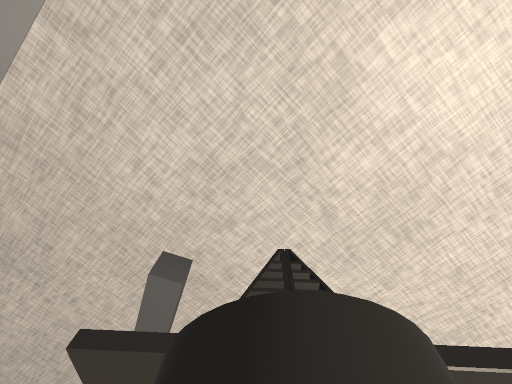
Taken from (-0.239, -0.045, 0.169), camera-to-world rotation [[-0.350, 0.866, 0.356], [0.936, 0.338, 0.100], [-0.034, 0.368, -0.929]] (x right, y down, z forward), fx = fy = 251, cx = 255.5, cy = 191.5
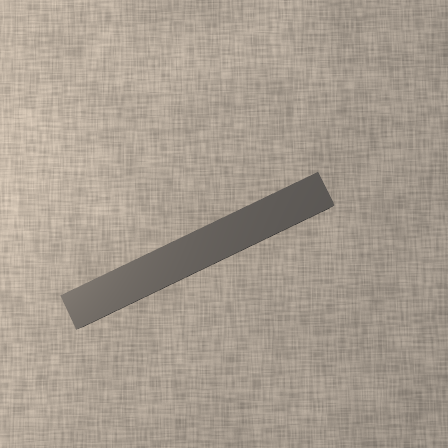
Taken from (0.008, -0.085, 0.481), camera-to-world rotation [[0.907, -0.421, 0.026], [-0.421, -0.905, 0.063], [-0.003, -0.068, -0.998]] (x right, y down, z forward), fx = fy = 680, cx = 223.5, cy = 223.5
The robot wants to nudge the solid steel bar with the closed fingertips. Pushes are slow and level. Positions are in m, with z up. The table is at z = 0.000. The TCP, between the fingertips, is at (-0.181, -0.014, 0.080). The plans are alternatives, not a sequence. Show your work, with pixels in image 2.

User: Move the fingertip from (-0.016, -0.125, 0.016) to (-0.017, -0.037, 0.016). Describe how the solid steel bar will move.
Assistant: Center of mass: (198, 250)
Path: (219, 338) to (163, 221)
Looking along the push, its line passes 0.013 m left of the center of mass.
Pushing on the left turns it clockwise.
Answer: It slides, and turns clockwise by about 30° (seen from above).

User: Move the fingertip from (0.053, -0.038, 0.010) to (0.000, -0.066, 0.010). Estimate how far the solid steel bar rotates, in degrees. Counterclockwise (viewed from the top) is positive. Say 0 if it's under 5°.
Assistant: Center of mass: (198, 250)
Path: (255, 181) to (203, 250)
Looking along the push, its line passes 0.002 m left of the center of mass.
The fingertip meets that side 62° from head-on, so it slides along it, and the force ends up left of the center of mass.
That turns it clockwise.
Answer: -15
